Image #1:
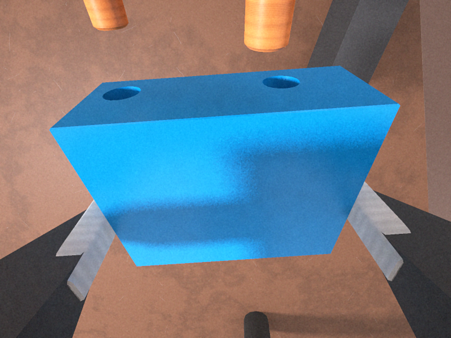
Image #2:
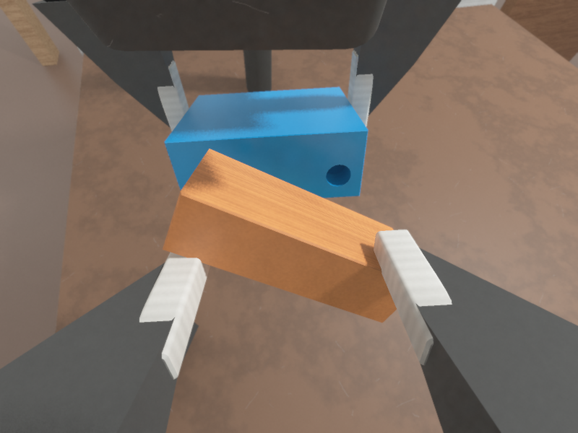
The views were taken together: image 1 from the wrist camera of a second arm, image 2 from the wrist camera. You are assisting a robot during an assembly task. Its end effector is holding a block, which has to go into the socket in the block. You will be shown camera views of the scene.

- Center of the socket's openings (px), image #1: x=201, y=87
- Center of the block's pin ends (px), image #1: x=178, y=35
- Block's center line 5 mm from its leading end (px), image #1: x=174, y=6
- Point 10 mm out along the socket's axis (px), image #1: x=195, y=39
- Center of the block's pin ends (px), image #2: x=295, y=197
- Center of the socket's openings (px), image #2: x=284, y=179
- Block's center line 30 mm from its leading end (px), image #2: x=297, y=260
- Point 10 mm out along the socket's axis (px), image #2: x=285, y=194
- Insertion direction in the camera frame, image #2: [-0.04, -0.62, 0.78]
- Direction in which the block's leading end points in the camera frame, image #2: [0.00, -0.55, 0.84]
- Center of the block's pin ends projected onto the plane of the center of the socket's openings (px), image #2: x=293, y=179
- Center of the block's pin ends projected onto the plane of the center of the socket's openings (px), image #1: x=187, y=87
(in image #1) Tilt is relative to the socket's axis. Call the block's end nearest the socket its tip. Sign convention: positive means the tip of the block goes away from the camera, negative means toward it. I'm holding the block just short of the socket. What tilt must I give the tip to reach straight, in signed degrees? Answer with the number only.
-5
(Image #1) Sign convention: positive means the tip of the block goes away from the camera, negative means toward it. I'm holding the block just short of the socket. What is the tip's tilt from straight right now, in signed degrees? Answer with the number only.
5
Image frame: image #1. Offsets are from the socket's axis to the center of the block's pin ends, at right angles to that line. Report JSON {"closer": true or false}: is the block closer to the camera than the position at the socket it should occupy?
{"closer": false}
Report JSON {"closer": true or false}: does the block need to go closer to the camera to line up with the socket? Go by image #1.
{"closer": true}
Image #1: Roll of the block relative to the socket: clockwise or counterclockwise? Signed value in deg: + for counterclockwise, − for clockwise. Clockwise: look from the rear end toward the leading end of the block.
-29
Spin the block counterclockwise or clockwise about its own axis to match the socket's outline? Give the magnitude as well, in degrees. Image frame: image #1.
Counterclockwise, 29°
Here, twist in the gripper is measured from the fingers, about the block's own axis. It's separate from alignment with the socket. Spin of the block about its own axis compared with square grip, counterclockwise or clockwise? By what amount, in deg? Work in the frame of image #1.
Clockwise, 29°
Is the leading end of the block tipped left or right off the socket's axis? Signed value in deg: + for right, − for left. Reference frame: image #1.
-1
